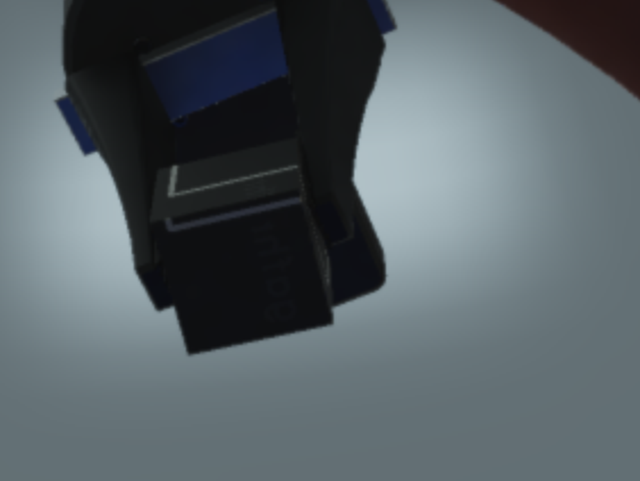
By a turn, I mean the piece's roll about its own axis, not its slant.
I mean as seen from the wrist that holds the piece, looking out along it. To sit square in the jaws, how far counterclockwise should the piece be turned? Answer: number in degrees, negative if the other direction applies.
-9

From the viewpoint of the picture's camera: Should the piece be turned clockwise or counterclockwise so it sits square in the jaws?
counterclockwise

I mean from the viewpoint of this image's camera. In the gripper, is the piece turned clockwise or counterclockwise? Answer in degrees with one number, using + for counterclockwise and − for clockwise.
-9

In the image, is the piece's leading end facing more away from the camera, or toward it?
toward
